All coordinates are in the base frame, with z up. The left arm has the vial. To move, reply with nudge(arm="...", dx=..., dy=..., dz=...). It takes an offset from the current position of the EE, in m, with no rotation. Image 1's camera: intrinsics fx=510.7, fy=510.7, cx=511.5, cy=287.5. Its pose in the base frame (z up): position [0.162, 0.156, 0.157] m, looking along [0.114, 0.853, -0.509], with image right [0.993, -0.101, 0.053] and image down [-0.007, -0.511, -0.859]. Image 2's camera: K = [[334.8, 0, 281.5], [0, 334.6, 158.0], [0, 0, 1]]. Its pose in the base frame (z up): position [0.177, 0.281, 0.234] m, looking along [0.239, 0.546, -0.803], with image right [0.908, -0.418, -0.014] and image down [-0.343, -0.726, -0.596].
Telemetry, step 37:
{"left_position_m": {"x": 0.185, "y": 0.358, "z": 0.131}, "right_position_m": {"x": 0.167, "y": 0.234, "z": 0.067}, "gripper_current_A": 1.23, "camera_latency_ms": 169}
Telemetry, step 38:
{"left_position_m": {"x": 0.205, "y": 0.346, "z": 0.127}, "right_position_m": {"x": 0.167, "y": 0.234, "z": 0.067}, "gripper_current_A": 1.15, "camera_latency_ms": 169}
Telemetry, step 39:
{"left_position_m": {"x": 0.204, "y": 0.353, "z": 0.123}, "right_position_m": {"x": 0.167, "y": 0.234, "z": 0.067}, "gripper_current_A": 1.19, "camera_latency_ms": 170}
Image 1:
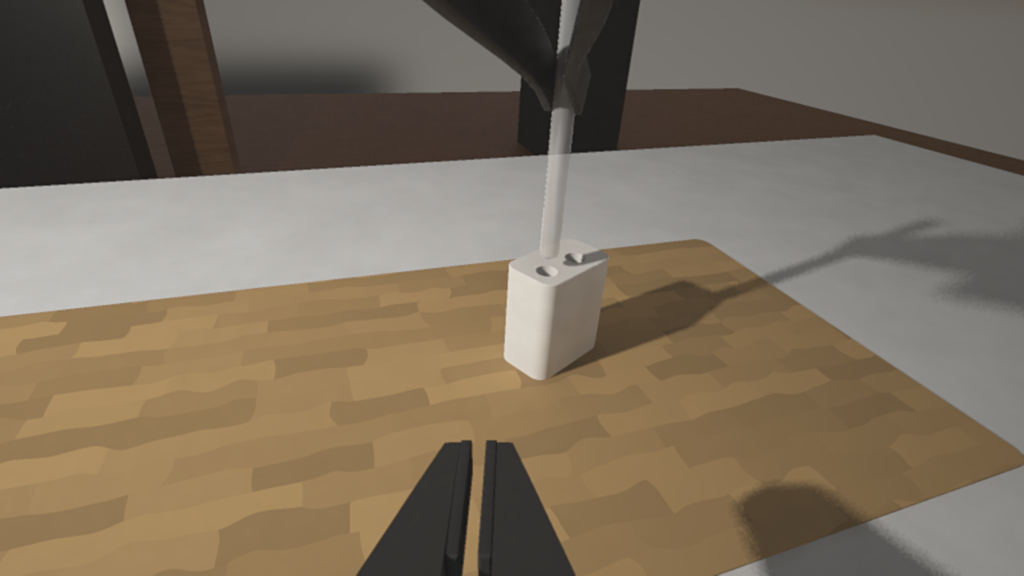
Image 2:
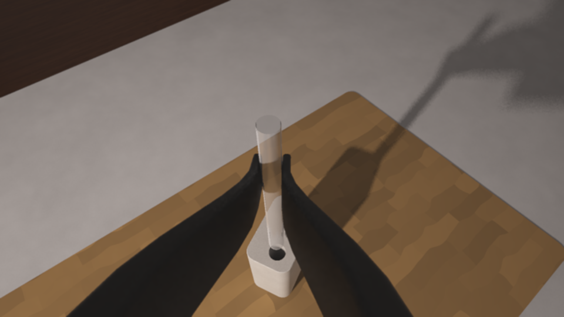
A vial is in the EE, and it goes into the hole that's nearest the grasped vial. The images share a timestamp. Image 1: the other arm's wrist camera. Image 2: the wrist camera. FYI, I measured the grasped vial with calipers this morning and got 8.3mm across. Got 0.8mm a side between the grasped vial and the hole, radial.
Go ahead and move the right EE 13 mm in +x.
nudge(arm="right", dx=0.013, dy=0.000, dz=0.000)

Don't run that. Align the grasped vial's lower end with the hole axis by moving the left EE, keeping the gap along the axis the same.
nudge(arm="left", dx=-0.001, dy=-0.002, dz=0.000)
